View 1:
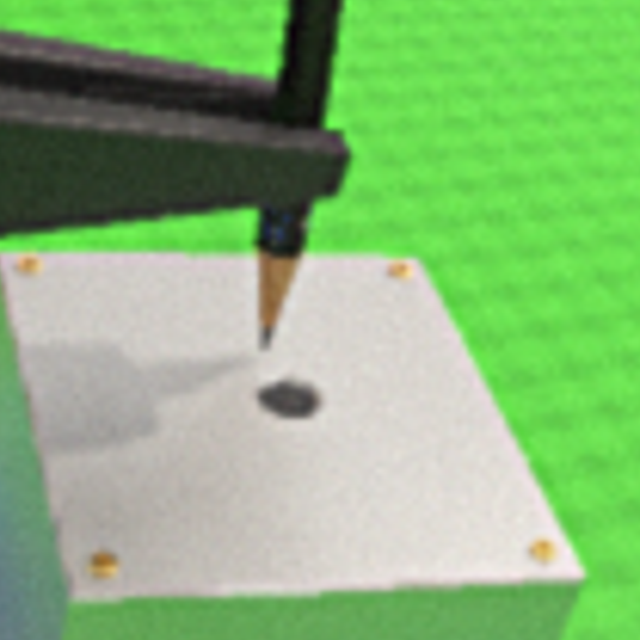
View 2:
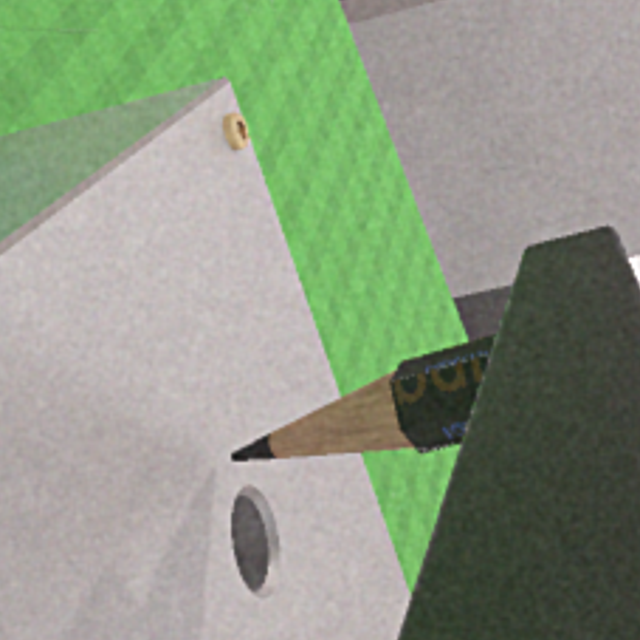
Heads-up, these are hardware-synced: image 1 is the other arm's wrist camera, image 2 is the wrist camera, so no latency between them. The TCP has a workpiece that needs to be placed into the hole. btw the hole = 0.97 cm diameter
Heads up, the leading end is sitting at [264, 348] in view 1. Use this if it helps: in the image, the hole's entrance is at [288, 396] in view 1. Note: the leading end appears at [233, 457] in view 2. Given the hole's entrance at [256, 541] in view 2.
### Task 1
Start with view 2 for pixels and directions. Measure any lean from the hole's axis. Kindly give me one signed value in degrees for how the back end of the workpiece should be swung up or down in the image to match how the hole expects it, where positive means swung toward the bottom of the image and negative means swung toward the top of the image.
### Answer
+3.3°

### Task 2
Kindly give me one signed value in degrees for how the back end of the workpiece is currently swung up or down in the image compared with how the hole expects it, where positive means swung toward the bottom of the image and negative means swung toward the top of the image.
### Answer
-3.3°

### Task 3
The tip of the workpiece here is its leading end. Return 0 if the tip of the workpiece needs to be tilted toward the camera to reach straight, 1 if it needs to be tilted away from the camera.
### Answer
0

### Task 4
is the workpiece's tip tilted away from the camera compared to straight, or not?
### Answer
yes

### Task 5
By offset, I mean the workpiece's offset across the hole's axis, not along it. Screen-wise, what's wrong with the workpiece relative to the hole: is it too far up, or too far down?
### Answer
It's too far up on the screen.

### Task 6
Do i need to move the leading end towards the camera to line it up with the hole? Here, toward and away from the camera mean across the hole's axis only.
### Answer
No

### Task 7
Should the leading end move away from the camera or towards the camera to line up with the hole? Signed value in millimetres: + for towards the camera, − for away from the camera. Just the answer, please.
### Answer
-6.3
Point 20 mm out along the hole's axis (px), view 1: [314, 294]
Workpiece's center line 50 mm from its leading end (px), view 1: [306, 66]
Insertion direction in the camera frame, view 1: [-0.10, 0.83, 0.55]
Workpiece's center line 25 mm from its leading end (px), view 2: [468, 391]
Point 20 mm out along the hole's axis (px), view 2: [443, 504]
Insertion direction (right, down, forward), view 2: [-0.96, 0.22, 0.18]
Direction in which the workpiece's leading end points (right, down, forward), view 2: [-0.93, 0.28, 0.24]
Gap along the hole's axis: 1.8 mm
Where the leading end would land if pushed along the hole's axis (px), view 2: [215, 460]
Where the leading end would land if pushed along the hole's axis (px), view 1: [262, 356]
